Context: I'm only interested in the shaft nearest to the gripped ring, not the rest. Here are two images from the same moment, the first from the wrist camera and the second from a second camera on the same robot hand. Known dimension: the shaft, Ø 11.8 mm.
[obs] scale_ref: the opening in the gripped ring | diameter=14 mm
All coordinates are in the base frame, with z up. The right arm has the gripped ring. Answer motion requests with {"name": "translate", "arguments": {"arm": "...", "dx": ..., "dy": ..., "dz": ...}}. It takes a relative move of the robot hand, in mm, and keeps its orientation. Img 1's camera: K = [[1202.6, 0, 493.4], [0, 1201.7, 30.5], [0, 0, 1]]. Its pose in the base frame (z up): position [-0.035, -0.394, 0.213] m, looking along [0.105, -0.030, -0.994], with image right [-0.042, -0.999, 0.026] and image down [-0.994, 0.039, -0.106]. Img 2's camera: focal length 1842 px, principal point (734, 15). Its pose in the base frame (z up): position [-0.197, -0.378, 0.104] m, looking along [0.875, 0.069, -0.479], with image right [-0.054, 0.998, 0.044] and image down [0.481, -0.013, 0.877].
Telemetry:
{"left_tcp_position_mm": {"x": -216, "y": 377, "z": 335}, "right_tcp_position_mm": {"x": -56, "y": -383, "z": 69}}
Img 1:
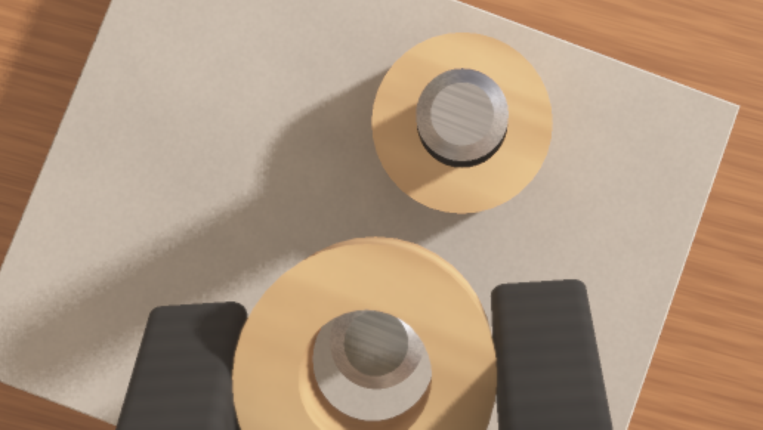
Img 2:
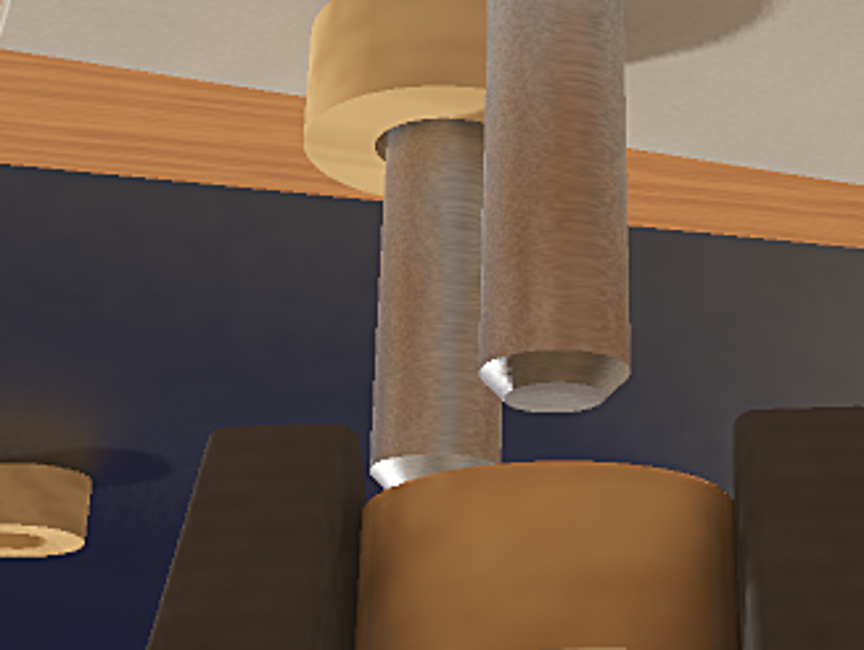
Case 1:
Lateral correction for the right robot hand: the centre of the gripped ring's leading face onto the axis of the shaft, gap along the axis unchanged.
{"name": "translate", "arguments": {"arm": "right", "dx": 0, "dy": 0, "dz": 0}}
